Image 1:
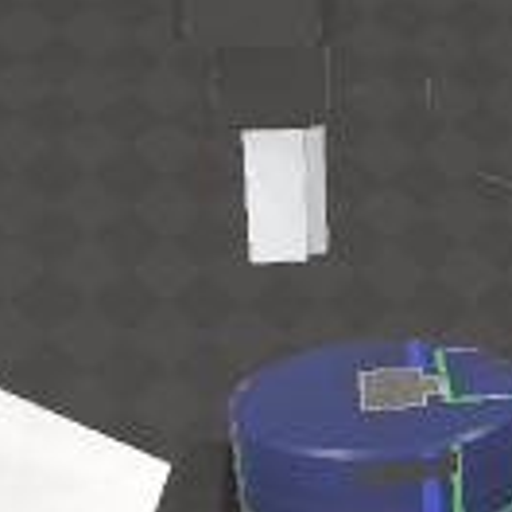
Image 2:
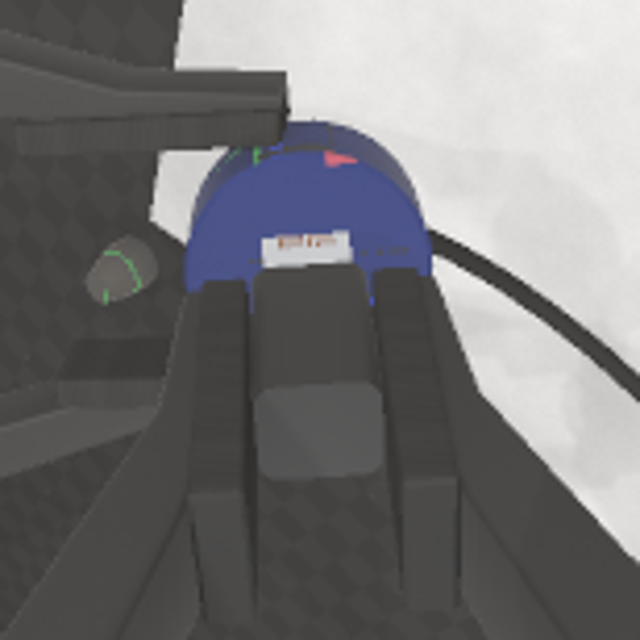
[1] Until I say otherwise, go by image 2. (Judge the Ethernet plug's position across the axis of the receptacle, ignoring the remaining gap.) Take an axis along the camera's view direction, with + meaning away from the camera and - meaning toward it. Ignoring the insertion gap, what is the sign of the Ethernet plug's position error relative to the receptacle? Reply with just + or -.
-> -

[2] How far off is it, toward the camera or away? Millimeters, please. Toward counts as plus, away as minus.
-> +12.2 mm

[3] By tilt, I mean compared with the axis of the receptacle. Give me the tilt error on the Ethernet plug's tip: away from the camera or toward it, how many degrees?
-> Toward the camera, 3°
